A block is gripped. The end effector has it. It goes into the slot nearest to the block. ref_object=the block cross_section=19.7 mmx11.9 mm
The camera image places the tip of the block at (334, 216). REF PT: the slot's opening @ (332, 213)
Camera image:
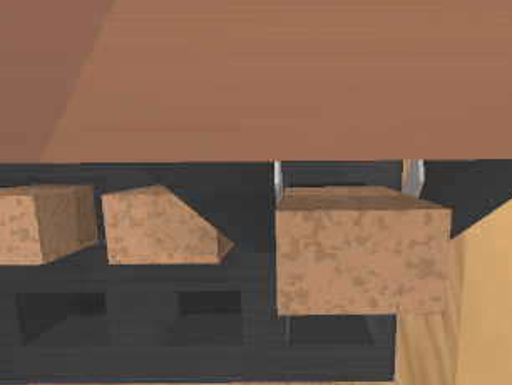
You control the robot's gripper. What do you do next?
It's lined up and straight, so push it straight in.

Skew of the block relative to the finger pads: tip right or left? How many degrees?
0°
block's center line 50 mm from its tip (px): (353, 249)
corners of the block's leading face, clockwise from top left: (286, 187), (382, 186), (380, 245), (287, 246)

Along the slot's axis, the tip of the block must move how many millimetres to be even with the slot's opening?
Hard to tell when looking along the axis: roughly 0 to 12 mm. A side view would help.
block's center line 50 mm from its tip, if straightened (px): (351, 251)
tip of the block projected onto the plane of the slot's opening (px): (332, 213)
